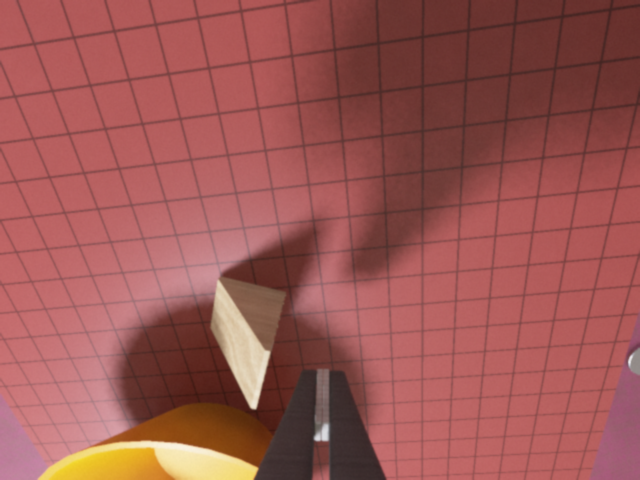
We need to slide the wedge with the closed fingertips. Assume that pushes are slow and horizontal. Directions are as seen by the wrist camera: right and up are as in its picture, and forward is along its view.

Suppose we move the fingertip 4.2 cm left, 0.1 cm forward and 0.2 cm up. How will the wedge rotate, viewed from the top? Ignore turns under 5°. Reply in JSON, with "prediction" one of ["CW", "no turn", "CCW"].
{"prediction": "CW"}

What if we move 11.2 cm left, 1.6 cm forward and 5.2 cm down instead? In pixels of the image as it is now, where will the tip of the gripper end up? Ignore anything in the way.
[97, 465]

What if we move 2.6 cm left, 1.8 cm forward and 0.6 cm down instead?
[270, 371]
